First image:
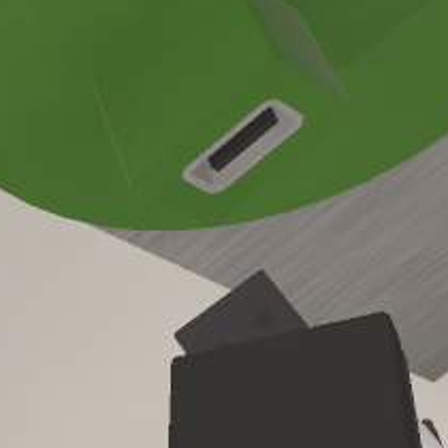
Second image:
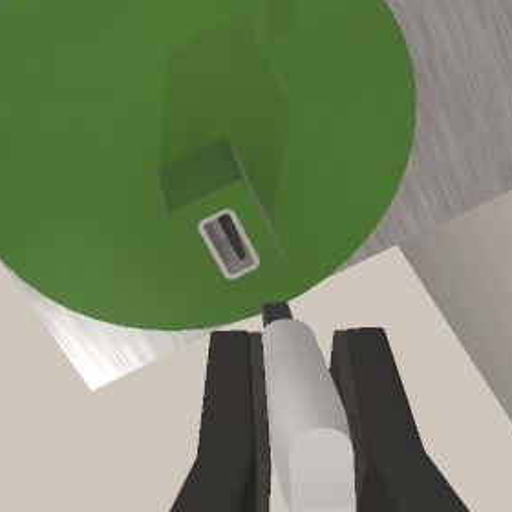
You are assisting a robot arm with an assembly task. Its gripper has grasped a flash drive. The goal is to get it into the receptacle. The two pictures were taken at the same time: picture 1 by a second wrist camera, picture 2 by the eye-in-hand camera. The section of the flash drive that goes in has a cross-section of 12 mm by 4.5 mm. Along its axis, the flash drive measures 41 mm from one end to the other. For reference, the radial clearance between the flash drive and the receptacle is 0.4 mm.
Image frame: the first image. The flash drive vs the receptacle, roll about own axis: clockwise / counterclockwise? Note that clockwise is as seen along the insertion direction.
Clockwise
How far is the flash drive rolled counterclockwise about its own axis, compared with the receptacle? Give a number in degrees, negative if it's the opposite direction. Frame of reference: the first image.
-22
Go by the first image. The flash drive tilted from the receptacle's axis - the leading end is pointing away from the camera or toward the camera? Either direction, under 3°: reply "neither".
Away
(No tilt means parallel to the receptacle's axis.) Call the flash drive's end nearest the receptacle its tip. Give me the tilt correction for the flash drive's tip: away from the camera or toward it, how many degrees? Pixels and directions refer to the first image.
Toward the camera, 5°
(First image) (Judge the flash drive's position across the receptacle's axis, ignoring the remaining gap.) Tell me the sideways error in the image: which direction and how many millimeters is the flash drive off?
Left, 9.3 mm
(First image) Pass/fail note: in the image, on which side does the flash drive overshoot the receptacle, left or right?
Left
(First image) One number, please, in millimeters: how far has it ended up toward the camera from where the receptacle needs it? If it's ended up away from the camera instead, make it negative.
-6.0 mm
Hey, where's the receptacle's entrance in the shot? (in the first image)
(242, 147)
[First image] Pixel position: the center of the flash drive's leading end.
(223, 310)
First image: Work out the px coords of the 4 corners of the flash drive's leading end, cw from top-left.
(171, 333), (261, 266), (273, 288), (185, 353)
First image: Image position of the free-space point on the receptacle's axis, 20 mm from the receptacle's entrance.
(307, 287)
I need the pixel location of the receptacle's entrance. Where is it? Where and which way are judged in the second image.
(229, 244)
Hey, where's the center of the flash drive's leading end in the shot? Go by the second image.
(276, 333)
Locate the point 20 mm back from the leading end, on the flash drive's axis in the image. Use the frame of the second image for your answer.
(295, 395)
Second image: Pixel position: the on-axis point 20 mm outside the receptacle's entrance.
(250, 312)
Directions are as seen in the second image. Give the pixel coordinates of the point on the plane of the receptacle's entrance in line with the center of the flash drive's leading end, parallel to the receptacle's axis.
(259, 283)
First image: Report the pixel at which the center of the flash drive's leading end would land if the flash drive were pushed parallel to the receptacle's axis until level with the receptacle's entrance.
(182, 207)
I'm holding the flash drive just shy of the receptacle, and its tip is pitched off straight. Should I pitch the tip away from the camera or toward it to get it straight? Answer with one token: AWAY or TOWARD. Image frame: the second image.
TOWARD
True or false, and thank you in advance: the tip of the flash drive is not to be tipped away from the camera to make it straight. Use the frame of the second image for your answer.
True
